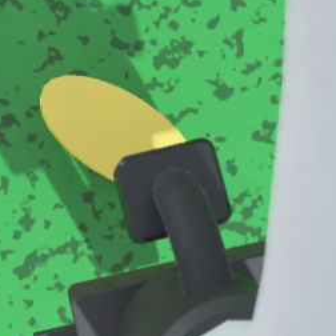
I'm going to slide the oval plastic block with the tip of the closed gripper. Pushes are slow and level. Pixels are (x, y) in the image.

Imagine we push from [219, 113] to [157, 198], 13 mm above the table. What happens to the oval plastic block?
It slides, and turns clockwise by about 45° (seen from above).

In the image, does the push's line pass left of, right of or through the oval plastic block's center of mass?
Right of it

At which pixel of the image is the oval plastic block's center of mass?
[115, 135]

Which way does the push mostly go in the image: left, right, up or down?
down
